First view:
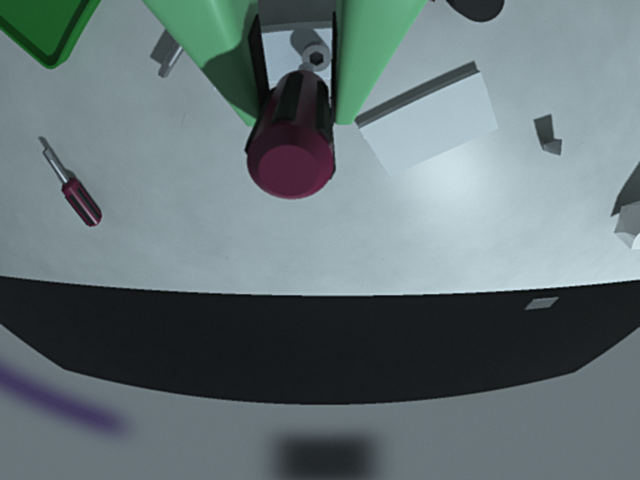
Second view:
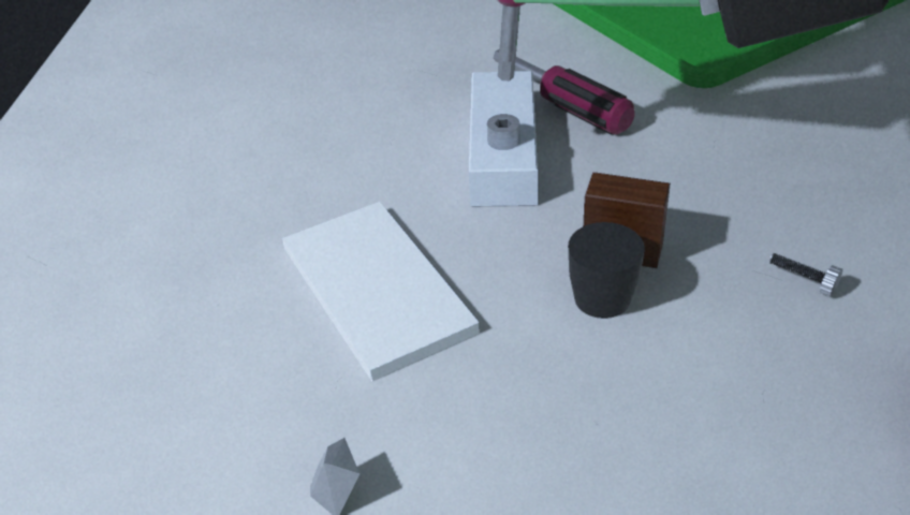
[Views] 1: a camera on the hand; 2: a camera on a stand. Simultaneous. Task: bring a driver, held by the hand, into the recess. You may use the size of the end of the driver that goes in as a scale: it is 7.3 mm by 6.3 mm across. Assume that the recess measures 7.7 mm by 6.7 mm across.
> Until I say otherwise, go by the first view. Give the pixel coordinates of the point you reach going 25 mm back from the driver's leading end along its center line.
(303, 83)
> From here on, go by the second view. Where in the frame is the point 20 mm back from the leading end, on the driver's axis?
(509, 36)
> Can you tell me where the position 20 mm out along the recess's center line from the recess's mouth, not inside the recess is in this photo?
(502, 84)
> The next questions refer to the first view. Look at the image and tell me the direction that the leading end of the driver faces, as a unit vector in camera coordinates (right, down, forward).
[0.00, -0.70, 0.71]
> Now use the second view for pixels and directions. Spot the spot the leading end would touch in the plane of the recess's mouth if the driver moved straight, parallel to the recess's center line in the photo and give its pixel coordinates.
(506, 117)
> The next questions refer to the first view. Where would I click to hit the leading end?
(306, 68)
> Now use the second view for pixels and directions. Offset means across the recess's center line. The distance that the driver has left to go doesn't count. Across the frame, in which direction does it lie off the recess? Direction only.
right
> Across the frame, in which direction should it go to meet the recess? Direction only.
left
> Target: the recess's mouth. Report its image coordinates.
(503, 122)
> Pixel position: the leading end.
(505, 77)
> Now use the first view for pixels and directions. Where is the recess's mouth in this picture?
(316, 58)
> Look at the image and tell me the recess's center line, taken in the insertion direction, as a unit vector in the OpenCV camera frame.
[0.00, -0.76, 0.65]
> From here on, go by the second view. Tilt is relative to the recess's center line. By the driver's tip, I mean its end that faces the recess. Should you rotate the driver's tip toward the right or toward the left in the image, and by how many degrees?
Toward the right, 5°
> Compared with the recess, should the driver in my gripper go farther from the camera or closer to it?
It should go closer to the camera.
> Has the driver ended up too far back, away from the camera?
Yes
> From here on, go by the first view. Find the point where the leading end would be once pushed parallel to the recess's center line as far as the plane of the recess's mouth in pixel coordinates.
(308, 56)
